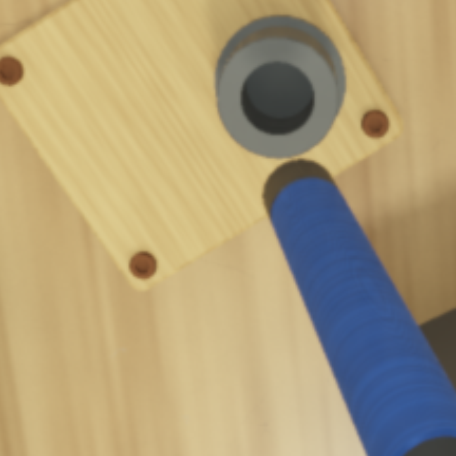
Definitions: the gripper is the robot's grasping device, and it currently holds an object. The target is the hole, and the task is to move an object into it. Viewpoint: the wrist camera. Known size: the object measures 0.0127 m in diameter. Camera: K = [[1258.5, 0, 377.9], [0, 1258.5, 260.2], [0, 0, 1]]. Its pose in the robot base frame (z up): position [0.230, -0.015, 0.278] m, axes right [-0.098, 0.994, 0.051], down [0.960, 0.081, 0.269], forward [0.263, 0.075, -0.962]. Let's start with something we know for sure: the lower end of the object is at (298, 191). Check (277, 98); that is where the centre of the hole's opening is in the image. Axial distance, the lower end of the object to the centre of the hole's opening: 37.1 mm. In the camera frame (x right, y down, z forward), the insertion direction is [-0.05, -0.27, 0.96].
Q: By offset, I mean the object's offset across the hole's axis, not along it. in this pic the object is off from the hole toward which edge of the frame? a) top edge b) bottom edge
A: b
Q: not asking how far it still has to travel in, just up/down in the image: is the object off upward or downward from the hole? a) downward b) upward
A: a
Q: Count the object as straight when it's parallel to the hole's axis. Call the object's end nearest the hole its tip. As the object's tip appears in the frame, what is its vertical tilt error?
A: Tip tilted up
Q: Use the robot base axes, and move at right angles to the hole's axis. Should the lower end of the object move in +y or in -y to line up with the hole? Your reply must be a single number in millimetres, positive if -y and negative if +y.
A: +5.2
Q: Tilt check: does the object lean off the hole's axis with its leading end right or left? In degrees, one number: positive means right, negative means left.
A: -10
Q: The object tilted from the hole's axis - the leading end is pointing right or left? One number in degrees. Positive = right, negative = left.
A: -10
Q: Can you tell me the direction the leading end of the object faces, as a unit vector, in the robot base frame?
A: [-0.13, -0.19, -0.97]
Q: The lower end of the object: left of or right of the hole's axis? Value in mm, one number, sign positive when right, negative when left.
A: +4.2
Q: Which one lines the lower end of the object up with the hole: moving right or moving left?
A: Left
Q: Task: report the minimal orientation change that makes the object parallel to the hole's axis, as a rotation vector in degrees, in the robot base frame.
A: [11, -7, 0]
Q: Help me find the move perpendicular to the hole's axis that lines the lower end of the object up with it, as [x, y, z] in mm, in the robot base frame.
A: [-10.1, -5.2, 0.0]
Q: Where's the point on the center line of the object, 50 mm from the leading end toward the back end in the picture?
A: (362, 322)
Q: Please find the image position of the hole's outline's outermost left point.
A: (240, 99)
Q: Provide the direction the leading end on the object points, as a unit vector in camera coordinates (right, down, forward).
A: [-0.23, -0.40, 0.89]
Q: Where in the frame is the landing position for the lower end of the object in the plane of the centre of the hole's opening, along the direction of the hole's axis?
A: (300, 151)
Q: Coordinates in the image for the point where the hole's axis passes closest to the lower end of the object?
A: (271, 130)
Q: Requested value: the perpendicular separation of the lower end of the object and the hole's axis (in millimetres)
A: 11.3 mm
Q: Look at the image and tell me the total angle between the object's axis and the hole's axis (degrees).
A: 13 deg
